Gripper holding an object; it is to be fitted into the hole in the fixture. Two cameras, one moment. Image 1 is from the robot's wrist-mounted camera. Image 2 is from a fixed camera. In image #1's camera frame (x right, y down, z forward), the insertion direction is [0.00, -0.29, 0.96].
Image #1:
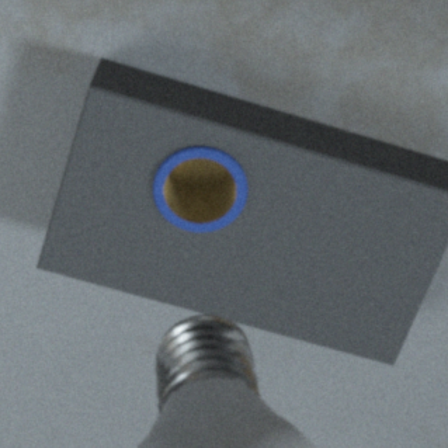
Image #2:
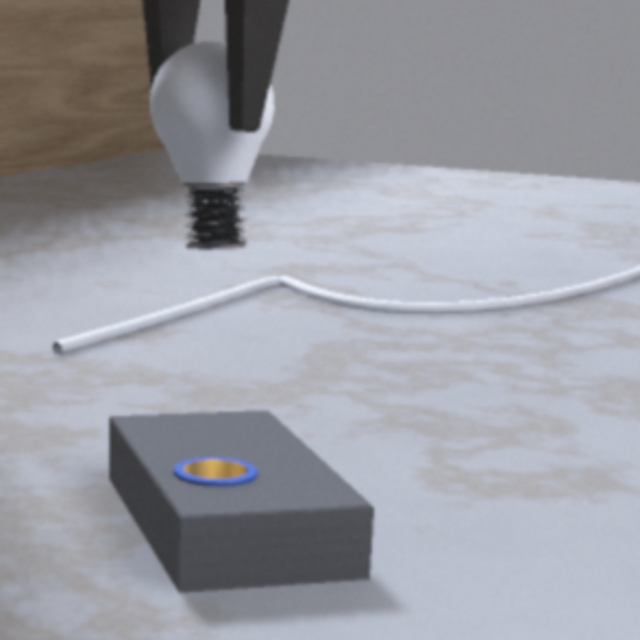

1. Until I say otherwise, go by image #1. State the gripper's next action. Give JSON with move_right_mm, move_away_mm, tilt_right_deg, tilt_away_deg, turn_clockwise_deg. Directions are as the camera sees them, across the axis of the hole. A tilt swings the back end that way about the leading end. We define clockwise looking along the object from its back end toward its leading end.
{"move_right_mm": -2.2, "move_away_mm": 0.7, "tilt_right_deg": -6, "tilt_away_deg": 0, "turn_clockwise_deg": 0}
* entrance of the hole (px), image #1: x=200, y=191
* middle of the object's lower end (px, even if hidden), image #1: x=203, y=352
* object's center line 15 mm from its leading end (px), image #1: x=211, y=414
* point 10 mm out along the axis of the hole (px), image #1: x=199, y=211
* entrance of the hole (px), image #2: x=215, y=469
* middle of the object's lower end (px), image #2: x=216, y=247
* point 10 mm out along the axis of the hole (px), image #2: x=216, y=434
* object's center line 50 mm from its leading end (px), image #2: x=210, y=51
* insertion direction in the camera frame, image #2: [-0.04, 0.96, 0.29]
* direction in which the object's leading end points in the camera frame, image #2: [0.03, 0.98, 0.20]
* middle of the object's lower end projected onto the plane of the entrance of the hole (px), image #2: x=209, y=467
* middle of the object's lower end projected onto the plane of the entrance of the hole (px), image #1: x=209, y=189
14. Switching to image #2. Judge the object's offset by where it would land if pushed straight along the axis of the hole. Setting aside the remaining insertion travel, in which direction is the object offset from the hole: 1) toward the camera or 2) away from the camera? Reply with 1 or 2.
2
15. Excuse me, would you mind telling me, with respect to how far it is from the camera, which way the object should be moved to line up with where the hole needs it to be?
Nearer the camera
